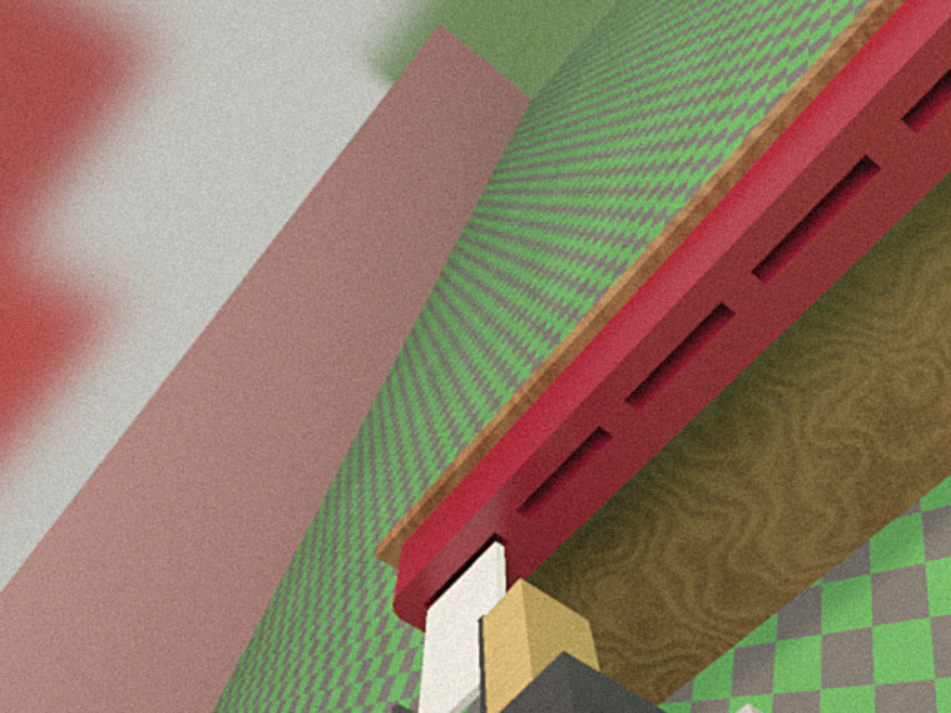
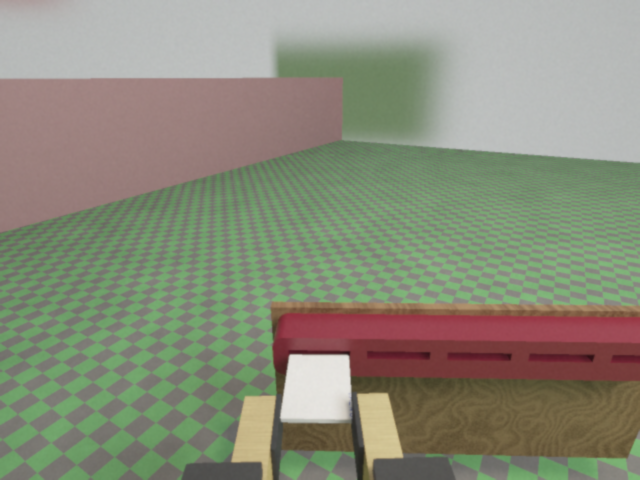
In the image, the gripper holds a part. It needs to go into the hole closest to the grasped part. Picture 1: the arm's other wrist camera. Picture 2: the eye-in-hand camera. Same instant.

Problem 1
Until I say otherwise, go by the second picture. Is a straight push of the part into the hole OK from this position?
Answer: Yes. It's lined up and straight, so push it straight in.
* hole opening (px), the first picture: (464, 573)
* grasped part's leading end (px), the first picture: (464, 579)
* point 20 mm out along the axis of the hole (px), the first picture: (462, 645)
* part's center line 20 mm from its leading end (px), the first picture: (462, 652)
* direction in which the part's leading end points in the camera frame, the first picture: [0.01, -0.42, 0.91]
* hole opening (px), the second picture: (319, 354)
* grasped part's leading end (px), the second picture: (319, 357)
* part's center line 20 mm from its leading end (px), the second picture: (317, 393)
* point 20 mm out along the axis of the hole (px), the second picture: (316, 390)
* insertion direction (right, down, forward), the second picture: [0.04, -0.39, 0.92]
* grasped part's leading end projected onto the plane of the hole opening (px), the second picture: (319, 354)
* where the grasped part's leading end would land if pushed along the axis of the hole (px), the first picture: (465, 573)
